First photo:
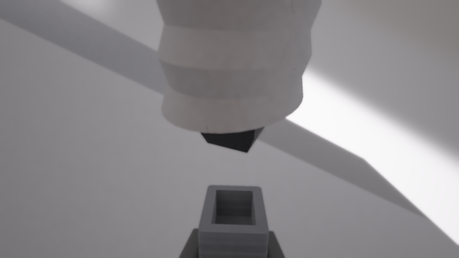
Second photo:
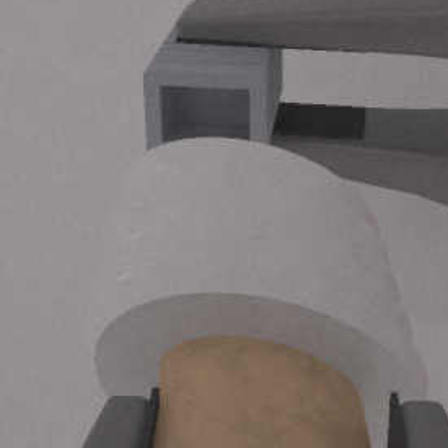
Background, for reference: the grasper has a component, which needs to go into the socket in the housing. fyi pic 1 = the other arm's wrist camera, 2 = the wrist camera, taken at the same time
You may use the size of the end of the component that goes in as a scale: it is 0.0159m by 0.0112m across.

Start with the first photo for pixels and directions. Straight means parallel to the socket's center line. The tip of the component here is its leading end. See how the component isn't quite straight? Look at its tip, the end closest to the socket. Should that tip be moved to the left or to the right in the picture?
Right

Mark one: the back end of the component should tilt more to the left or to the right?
left

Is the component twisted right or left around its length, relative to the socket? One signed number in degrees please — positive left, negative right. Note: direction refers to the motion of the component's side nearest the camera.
20.1

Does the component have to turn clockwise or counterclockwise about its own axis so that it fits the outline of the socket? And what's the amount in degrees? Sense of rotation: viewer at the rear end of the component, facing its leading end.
counterclockwise, 20.1 deg

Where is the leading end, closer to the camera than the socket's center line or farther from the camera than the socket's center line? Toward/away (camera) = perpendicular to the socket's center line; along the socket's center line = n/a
closer

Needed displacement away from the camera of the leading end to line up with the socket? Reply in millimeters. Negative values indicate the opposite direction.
11.4

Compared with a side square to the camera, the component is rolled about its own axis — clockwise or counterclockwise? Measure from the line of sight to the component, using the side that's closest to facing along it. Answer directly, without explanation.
clockwise

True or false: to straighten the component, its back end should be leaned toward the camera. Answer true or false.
false

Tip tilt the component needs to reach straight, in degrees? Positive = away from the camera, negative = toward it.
-9.0°
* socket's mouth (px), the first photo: (234, 205)
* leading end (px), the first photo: (237, 135)
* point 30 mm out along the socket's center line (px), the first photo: (236, 101)
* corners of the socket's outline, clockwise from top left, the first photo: (216, 189), (252, 190), (256, 225), (210, 223)
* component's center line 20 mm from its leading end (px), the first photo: (245, 33)
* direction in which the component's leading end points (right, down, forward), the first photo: [-0.06, 0.90, 0.43]
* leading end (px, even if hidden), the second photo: (250, 187)
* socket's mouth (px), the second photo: (205, 116)
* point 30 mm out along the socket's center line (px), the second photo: (169, 202)
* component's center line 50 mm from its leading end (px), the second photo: (264, 424)
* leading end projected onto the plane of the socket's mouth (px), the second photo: (268, 118)
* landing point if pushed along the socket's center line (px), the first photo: (234, 233)

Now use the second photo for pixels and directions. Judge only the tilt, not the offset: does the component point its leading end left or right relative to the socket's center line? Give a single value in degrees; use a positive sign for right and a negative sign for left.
-7.9

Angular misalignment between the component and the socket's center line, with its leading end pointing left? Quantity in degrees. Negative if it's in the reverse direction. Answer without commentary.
7.9

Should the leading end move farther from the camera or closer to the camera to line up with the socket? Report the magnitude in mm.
farther, 3.8 mm

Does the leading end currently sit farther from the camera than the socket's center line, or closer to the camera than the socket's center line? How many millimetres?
closer, 3.8 mm

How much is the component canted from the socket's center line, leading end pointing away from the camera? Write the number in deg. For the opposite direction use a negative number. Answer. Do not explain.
5.0
